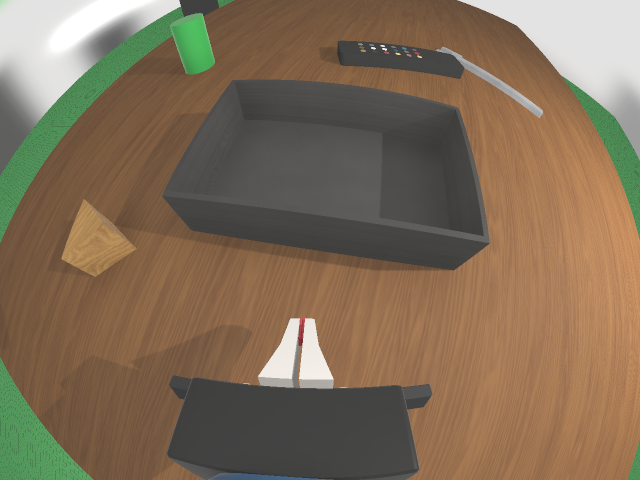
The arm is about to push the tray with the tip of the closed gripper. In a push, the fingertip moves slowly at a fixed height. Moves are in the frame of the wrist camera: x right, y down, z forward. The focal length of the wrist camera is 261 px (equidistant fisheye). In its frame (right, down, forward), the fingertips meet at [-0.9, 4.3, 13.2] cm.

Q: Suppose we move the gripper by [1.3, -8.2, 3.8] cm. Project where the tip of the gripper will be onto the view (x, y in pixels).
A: [326, 180]

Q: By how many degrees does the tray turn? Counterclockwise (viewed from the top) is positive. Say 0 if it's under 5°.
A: 0

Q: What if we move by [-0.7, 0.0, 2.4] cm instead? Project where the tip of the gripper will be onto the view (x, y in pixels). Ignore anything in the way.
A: [293, 309]

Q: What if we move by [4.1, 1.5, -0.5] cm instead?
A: [381, 350]

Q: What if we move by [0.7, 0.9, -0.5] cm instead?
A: [315, 340]
